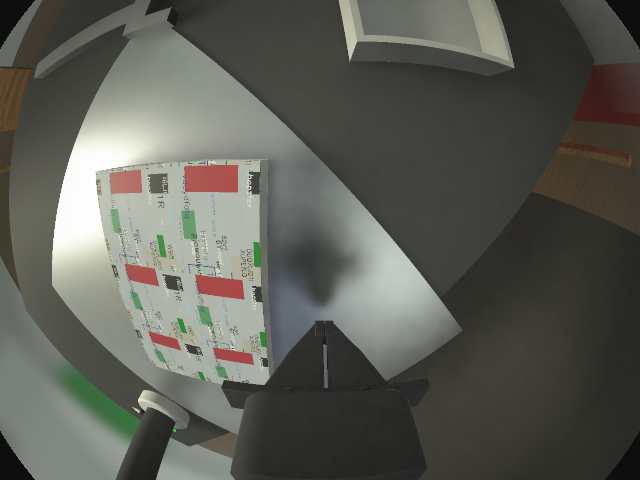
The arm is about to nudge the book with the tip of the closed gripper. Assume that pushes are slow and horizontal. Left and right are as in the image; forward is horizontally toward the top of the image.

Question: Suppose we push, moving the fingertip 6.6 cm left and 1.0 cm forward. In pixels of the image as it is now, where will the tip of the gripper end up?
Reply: (230, 310)

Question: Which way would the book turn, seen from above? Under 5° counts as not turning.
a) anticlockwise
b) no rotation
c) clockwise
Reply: b

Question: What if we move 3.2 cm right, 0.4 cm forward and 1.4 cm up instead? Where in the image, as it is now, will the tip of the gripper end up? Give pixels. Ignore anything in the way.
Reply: (373, 332)
